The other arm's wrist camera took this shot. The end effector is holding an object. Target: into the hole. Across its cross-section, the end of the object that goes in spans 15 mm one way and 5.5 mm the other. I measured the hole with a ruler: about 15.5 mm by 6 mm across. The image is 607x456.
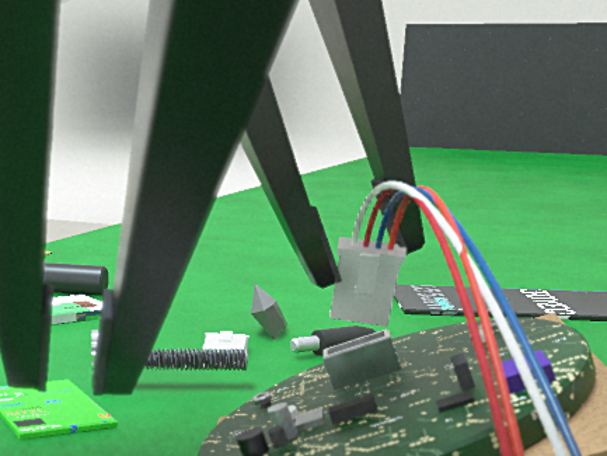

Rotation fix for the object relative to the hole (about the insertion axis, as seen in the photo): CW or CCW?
CCW

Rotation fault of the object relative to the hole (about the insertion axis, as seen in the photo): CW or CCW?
CW

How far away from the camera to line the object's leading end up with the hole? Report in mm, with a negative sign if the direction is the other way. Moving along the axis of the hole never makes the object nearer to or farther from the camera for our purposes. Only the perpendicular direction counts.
1.2

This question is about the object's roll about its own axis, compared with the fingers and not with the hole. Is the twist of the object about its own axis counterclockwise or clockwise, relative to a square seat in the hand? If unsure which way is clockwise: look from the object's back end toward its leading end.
Clockwise

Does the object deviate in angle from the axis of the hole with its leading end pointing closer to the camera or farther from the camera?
Farther

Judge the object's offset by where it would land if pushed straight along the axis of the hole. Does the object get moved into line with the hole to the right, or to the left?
left

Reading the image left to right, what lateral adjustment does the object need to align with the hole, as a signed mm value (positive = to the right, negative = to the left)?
-2.9 mm
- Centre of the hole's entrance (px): (355, 342)
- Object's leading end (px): (358, 317)
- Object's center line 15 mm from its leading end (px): (368, 267)
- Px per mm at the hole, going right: 3.9
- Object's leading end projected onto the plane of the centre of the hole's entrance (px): (366, 340)
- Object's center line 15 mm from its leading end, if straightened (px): (340, 263)
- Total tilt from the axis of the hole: 32°
